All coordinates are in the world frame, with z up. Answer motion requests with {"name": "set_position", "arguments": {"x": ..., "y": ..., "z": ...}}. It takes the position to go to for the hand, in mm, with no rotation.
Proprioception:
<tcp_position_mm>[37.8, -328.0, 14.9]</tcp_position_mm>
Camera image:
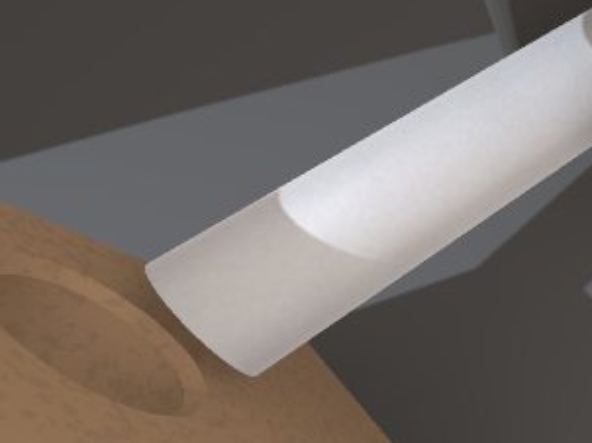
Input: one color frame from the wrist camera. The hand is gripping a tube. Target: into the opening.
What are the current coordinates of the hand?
[37.8, -328.0, 14.9]
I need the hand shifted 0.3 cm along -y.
{"name": "set_position", "arguments": {"x": 37.8, "y": -331.0, "z": 14.9}}
